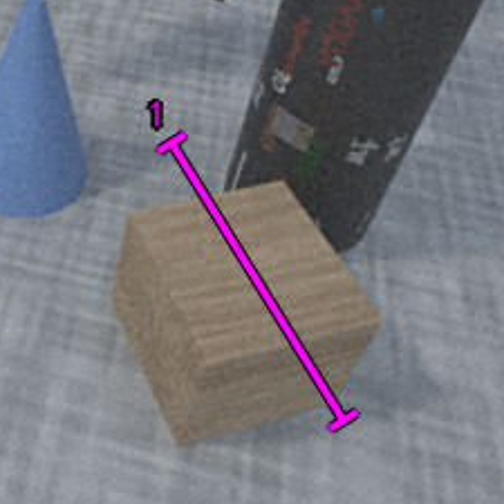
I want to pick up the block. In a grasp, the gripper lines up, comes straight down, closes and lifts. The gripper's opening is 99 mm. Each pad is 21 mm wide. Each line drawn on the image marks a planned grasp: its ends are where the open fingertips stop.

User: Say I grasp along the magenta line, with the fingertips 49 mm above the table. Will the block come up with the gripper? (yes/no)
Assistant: no
